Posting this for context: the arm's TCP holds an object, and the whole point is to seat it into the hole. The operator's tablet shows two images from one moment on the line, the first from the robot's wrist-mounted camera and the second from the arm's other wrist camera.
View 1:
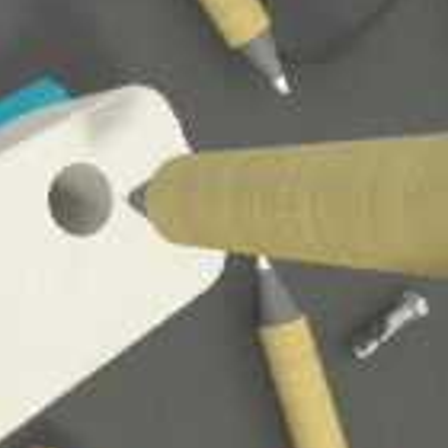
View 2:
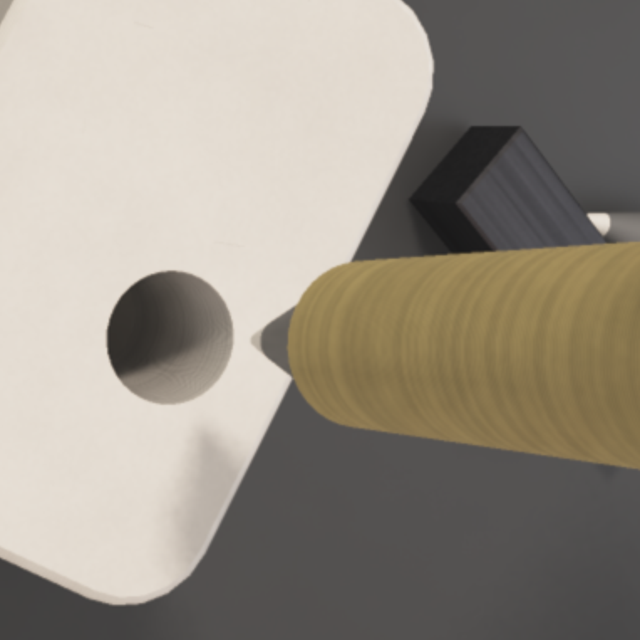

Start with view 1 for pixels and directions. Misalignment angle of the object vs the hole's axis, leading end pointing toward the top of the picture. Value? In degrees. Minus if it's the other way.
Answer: 1

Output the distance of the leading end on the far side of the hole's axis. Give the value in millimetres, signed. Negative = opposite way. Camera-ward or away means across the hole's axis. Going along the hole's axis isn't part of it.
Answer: -3

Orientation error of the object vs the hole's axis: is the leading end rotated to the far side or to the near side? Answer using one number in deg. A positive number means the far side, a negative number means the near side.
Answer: 5
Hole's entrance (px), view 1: [81, 199]
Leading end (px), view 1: [125, 198]
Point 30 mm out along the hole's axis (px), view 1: [158, 198]
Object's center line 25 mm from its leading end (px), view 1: [193, 200]
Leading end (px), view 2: [256, 340]
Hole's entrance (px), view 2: [171, 337]
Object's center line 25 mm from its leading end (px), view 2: [373, 344]
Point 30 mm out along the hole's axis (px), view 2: [262, 361]
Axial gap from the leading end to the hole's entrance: 23 mm
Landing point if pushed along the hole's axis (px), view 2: [188, 324]
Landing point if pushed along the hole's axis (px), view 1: [70, 199]
